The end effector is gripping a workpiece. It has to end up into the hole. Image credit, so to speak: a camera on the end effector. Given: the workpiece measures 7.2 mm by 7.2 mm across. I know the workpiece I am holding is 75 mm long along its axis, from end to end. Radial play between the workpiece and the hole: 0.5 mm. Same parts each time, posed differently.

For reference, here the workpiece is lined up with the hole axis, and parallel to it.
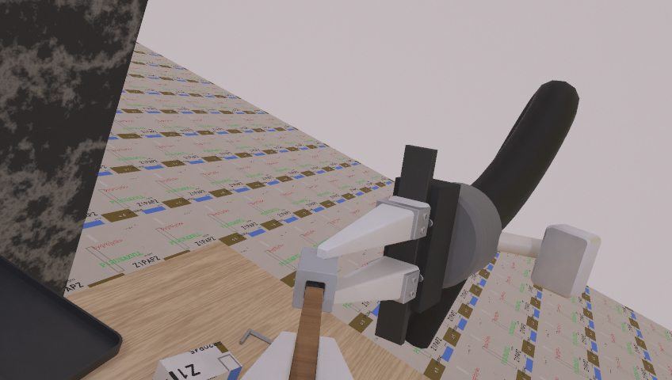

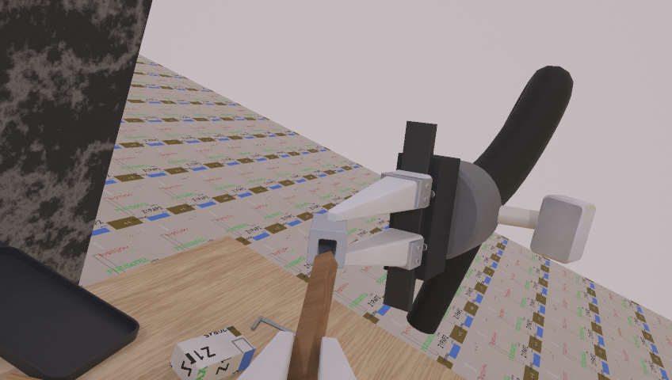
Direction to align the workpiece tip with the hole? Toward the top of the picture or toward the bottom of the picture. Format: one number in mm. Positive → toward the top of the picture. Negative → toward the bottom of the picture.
-2

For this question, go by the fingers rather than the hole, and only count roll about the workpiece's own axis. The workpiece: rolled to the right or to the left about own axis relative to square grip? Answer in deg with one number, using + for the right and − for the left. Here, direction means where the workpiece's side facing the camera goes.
-31

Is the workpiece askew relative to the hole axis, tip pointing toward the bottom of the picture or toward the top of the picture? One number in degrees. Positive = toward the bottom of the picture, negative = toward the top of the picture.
-21

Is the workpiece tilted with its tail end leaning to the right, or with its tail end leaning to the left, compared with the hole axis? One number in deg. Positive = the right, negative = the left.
-6

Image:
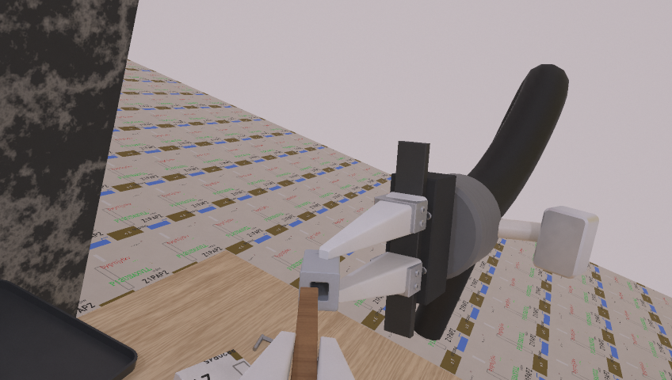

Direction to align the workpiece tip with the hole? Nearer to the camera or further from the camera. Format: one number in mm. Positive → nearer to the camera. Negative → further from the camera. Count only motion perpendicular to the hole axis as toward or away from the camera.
-2

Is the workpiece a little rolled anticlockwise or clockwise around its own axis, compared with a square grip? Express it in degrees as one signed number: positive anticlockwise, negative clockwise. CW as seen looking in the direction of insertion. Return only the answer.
5

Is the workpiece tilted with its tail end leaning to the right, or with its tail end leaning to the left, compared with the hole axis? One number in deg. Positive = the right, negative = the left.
2

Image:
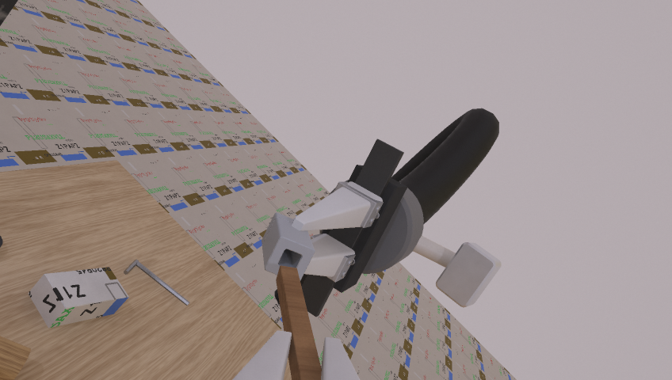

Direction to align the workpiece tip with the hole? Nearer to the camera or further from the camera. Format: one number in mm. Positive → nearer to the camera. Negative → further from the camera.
-2

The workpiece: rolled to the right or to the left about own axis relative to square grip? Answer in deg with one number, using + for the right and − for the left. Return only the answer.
9

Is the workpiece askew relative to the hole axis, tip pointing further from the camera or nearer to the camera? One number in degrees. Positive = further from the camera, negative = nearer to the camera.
-6

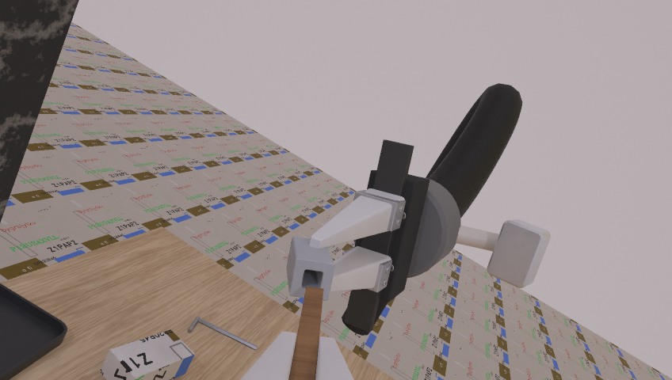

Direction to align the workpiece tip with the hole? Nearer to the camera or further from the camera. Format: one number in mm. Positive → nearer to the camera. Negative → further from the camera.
2

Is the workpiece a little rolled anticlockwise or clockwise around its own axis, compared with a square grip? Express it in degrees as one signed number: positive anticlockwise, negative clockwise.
0

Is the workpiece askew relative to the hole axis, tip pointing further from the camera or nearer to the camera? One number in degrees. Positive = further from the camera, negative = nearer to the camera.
3

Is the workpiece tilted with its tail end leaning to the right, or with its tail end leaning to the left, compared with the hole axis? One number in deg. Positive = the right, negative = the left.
-7
